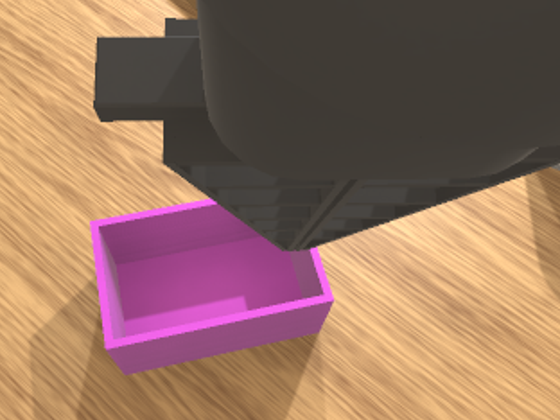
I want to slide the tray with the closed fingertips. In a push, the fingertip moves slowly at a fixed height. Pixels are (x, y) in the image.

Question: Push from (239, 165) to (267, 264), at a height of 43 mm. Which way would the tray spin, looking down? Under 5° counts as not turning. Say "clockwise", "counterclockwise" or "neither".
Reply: clockwise
